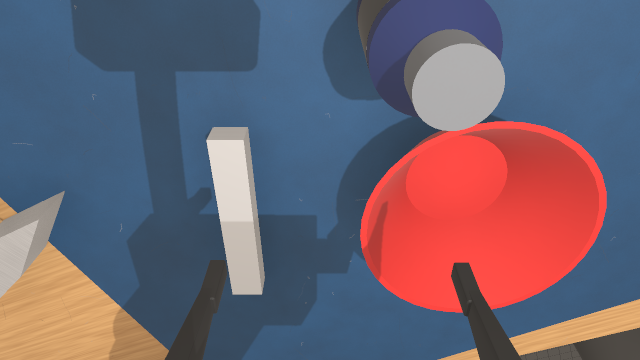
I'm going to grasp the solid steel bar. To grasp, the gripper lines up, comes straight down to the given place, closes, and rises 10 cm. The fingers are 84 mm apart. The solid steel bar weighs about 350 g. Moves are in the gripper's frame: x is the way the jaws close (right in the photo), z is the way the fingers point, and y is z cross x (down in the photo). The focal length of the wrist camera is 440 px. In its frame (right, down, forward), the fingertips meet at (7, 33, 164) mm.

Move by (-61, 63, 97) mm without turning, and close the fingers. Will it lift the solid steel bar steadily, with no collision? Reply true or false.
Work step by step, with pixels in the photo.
Open fingertips: (171, 233) and (302, 234)
Their height above the table: 23 mm
Way in: clear.
Between the pads: nothing. They close 6 mm short of it.
Answer: false

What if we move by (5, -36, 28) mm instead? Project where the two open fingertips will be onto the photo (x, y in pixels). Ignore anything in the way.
(244, 146) and (463, 147)

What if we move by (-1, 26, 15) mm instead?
(236, 287) and (430, 289)

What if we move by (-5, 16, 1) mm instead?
(218, 295) and (431, 297)

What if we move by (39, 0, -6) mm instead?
(329, 279) and (563, 281)

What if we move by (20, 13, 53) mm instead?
(290, 210) and (461, 212)

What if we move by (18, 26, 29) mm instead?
(283, 265) and (466, 266)
